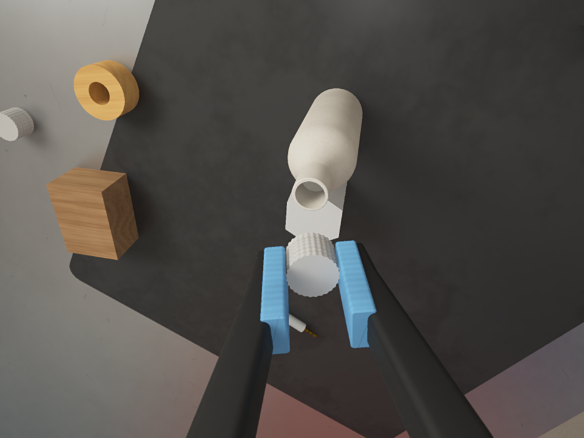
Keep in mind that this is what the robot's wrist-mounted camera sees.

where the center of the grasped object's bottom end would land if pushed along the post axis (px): (311, 247)
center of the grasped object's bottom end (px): (310, 253)
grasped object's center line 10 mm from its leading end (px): (311, 268)
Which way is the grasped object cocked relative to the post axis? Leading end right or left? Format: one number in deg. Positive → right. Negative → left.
-12.0
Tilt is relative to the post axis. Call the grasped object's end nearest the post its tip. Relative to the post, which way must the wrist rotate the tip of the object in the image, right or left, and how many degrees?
Right, 12.0 degrees
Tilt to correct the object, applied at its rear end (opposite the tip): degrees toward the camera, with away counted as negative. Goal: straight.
-3.2°
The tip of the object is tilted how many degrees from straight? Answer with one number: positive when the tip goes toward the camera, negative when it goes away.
-3.2°
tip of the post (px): (310, 195)
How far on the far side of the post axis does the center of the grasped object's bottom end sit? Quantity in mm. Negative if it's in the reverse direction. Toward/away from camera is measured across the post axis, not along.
23.6
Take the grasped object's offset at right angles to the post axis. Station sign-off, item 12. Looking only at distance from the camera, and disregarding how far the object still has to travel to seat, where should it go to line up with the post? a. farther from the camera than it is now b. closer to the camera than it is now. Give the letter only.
b
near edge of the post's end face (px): (314, 178)
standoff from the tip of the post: 4.3 mm
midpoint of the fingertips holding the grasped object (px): (310, 260)
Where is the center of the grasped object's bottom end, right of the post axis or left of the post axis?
right
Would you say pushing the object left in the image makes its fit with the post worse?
No
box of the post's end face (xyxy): [291, 178, 328, 211]
